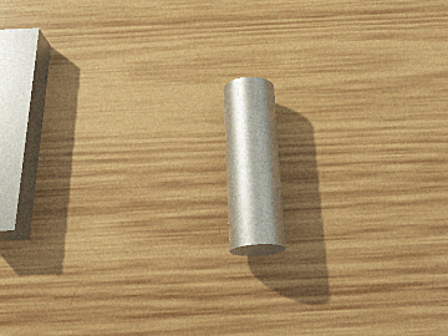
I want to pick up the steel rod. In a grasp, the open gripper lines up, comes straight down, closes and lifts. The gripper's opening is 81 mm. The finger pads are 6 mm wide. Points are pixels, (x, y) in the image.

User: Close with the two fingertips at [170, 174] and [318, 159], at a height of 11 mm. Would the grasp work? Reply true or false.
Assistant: true
